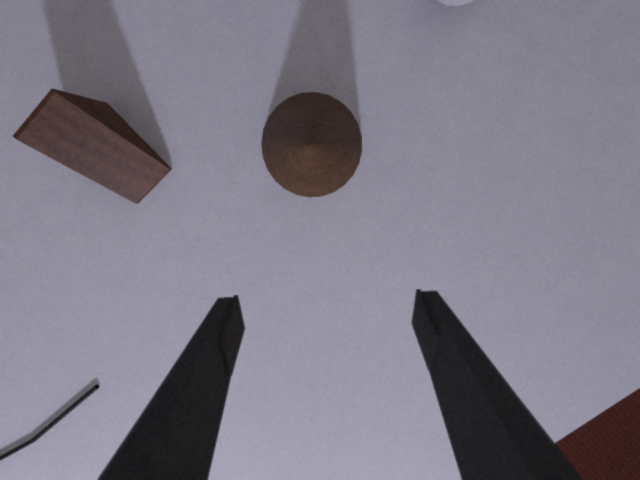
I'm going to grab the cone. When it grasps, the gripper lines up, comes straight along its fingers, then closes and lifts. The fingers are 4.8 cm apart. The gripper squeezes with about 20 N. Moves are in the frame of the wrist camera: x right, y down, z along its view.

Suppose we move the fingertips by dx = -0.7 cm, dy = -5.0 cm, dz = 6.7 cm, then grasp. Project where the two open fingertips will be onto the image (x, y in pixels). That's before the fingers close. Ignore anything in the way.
(262, 180) and (359, 177)

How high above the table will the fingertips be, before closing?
2.5 cm

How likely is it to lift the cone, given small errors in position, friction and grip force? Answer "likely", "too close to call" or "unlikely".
unlikely

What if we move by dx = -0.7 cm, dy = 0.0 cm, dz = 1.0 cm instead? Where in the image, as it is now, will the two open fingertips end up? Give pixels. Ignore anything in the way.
(226, 304) and (380, 299)

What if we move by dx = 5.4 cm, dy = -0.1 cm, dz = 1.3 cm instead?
(420, 299) and (570, 294)

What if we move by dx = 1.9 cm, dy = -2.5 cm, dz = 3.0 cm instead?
(311, 228) and (439, 224)

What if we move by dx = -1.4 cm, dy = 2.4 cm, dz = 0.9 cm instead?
(202, 381) and (357, 377)
